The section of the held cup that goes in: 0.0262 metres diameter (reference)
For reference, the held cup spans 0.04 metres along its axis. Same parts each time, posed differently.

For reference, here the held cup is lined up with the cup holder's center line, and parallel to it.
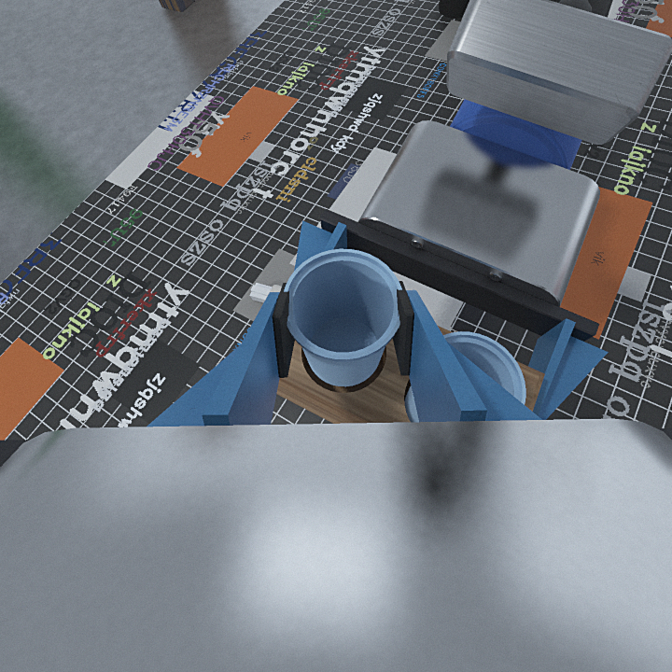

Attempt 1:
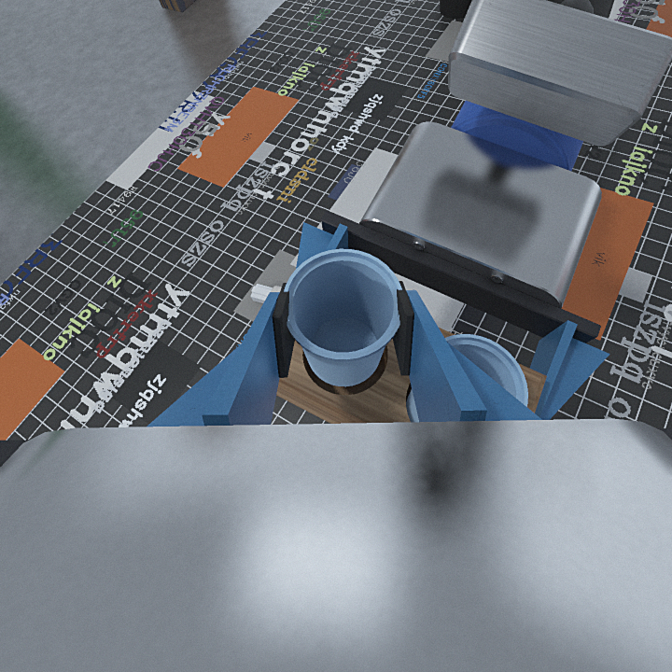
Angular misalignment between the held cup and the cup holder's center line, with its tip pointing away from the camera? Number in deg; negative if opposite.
0
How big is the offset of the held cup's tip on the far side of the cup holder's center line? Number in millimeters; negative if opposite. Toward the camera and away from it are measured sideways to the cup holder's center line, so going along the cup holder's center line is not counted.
0.8
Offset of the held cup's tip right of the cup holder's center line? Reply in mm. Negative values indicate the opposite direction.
-0.5
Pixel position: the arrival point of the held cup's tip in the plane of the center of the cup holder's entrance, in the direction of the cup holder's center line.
(343, 350)
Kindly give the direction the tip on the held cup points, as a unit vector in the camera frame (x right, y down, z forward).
[0.00, 0.37, 0.93]

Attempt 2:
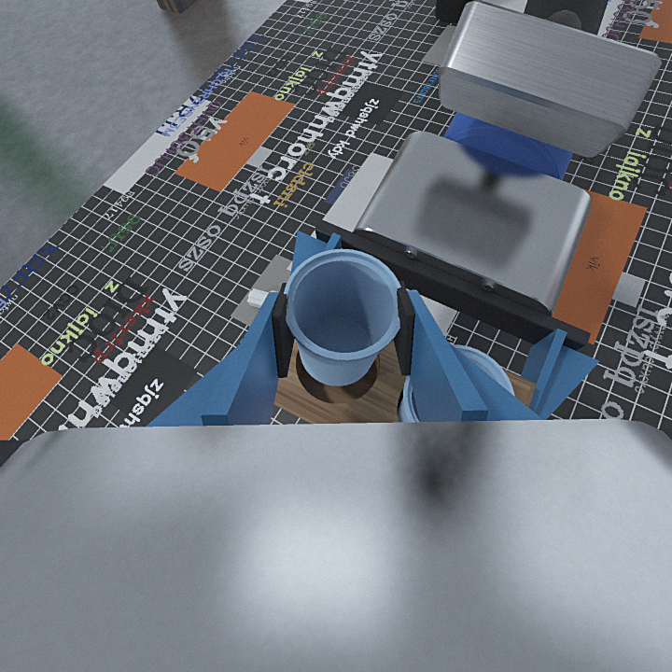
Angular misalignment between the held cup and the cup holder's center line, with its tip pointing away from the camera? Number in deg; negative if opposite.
1
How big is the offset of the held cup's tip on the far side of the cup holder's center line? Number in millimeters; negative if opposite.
3.3
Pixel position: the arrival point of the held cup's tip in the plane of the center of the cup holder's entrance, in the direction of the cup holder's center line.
(337, 353)
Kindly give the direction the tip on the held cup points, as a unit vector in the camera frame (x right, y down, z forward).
[-0.07, 0.36, 0.93]

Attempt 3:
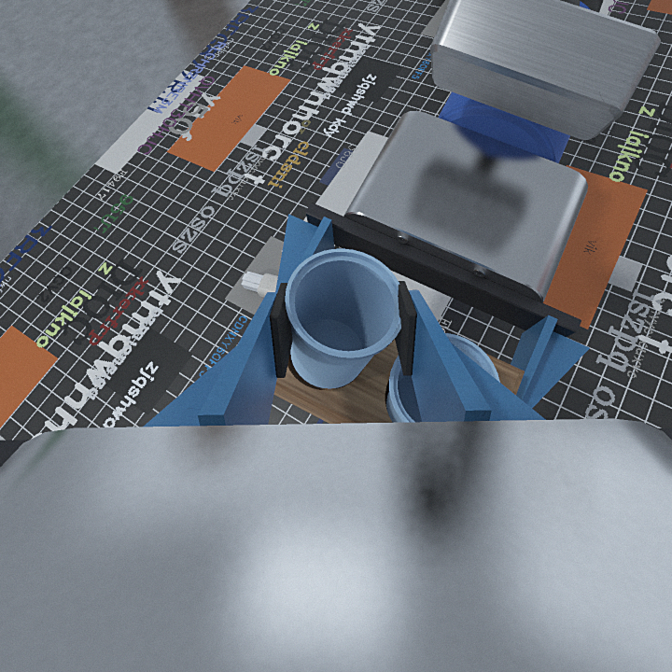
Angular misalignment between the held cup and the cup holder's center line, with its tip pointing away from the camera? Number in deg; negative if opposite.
-3
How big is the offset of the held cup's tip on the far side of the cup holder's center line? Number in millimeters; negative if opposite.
-2.1
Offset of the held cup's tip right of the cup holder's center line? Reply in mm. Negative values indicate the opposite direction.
0.5
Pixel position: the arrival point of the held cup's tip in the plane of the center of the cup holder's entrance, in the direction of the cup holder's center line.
(328, 353)
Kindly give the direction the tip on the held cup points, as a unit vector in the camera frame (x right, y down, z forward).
[-0.16, 0.39, 0.91]

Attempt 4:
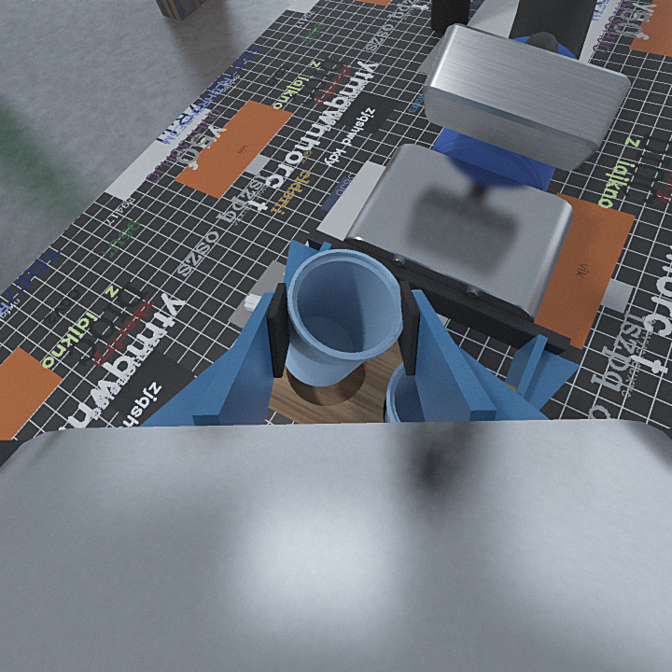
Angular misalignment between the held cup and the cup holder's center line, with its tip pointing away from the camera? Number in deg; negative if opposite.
3
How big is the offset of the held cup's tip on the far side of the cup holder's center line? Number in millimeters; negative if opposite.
2.7
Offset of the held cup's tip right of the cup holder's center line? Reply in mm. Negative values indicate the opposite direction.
-1.7
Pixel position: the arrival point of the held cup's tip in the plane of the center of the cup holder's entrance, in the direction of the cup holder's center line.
(321, 359)
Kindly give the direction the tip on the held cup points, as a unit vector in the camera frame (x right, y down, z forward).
[-0.26, 0.36, 0.90]

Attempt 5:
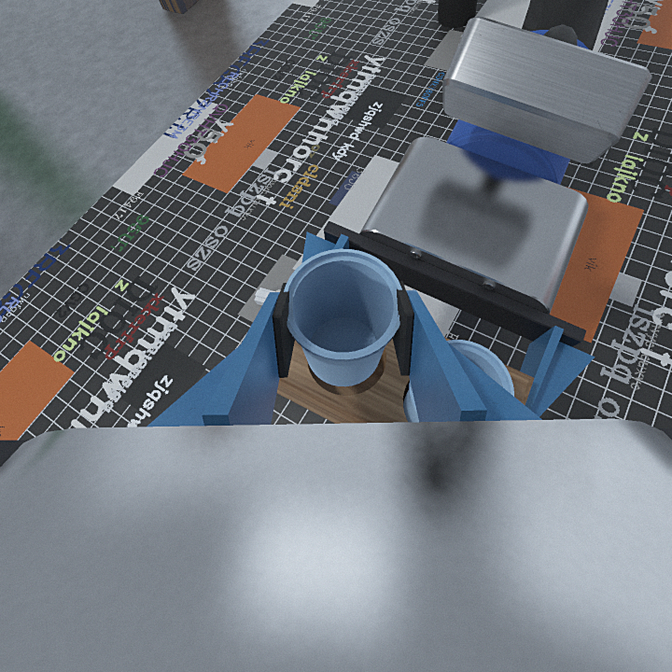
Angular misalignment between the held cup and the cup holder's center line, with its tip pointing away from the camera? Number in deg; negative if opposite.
0
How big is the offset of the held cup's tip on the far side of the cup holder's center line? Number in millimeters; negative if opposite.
-1.3
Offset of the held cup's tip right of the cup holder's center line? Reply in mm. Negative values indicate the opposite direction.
-1.1
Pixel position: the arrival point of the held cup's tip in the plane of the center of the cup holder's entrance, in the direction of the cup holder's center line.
(343, 359)
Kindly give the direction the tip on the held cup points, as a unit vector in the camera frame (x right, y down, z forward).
[-0.01, 0.37, 0.93]

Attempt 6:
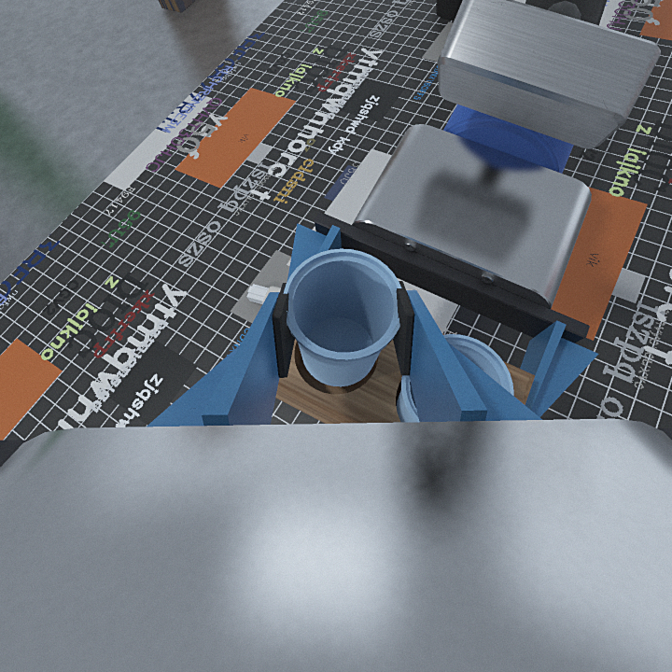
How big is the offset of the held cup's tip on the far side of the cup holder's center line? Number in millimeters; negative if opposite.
0.0
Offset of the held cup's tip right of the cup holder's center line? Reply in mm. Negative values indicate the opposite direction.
1.0
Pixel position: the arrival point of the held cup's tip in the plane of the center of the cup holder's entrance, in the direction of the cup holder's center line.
(339, 352)
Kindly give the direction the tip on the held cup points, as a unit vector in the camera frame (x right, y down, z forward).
[-0.05, 0.37, 0.93]

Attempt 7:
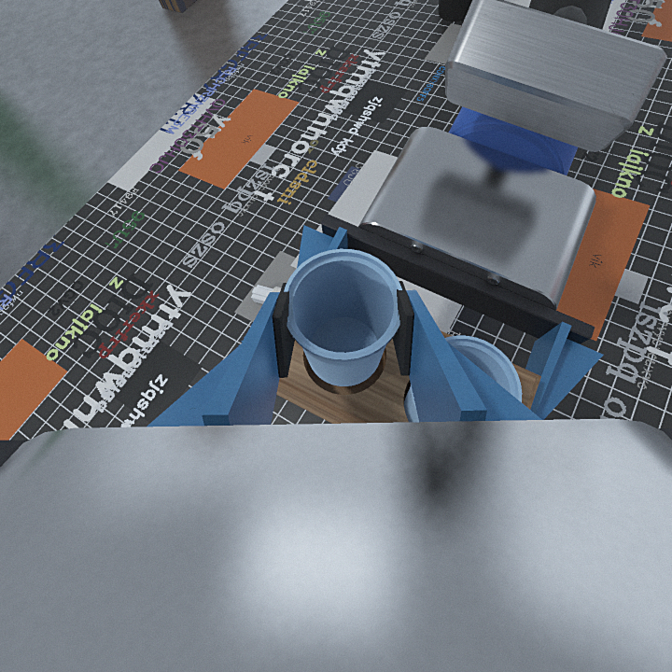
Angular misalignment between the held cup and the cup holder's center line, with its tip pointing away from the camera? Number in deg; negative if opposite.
0
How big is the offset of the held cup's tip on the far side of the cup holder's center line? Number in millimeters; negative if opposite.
0.0
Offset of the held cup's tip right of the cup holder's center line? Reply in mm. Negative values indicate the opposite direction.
-0.1
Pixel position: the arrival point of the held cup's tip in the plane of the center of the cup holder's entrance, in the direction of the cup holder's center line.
(344, 353)
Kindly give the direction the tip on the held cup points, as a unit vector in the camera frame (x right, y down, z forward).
[0.00, 0.37, 0.93]
